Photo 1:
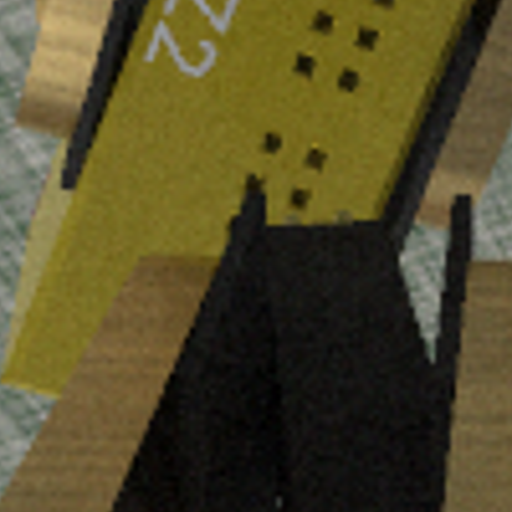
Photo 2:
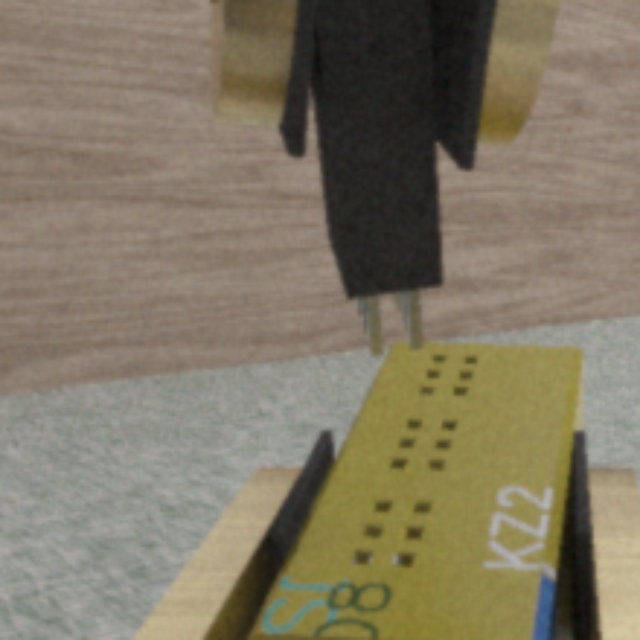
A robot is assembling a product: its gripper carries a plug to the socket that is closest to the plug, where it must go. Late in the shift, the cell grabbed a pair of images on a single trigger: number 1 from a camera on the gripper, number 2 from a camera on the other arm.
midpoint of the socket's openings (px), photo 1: (278, 192)
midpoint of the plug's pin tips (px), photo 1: (318, 267)
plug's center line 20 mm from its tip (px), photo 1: (342, 391)
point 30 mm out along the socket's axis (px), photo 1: (302, 395)
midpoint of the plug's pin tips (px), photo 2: (389, 330)
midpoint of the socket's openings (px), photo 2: (423, 443)
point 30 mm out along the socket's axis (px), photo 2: (398, 134)
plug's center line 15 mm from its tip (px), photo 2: (376, 173)
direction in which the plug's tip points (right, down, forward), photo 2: [-0.01, 0.84, 0.54]
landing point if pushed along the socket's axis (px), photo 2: (400, 445)
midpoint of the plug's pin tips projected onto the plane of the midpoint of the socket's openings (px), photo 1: (307, 195)
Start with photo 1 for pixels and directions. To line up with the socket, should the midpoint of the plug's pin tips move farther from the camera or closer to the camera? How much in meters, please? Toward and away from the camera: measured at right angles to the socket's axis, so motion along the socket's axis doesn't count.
0.0006 m closer
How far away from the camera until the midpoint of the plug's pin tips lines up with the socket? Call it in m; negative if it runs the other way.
-0.0006
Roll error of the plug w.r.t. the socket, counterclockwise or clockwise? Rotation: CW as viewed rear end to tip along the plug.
counterclockwise
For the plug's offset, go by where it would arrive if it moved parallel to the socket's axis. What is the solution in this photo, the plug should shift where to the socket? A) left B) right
A
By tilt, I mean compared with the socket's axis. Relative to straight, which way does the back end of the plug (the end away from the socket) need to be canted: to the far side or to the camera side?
Far side
